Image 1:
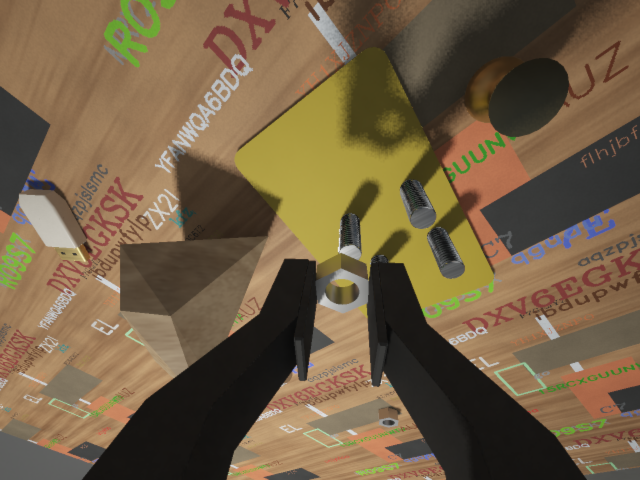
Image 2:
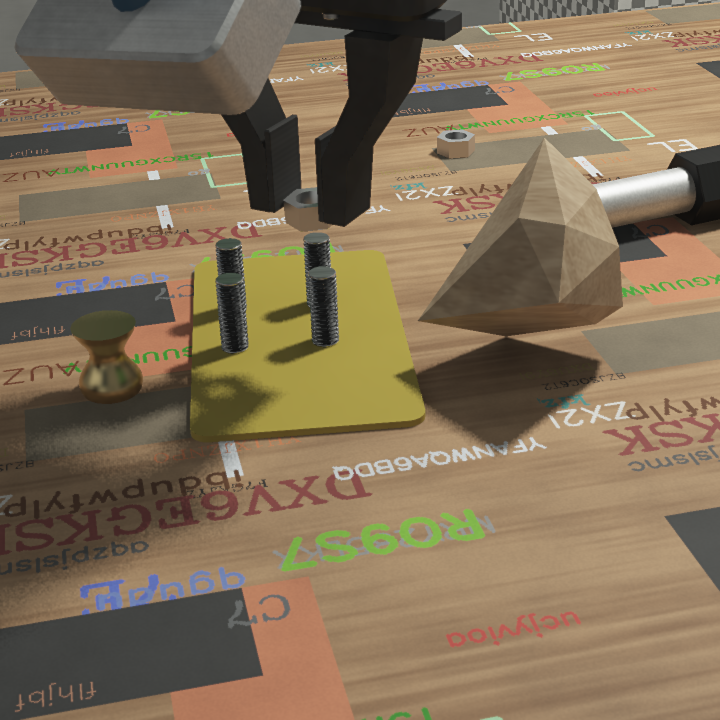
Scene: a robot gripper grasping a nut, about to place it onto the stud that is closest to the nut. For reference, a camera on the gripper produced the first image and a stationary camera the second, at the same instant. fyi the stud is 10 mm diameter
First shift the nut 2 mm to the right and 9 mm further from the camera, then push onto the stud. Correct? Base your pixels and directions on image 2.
No. Swing the nut's tail end 2 degrees to the right, pivoting on its leading end. Then make that move, and push it straight on.
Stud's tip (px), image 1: (350, 254)
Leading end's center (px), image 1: (342, 274)
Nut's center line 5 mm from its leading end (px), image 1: (342, 284)
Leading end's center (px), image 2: (313, 220)
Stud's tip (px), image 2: (322, 271)
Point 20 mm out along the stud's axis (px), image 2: (319, 218)
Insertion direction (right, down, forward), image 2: [0.03, 0.87, 0.49]
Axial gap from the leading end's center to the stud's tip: 23 mm
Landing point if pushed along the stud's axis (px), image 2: (316, 283)
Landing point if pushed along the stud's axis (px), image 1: (343, 236)
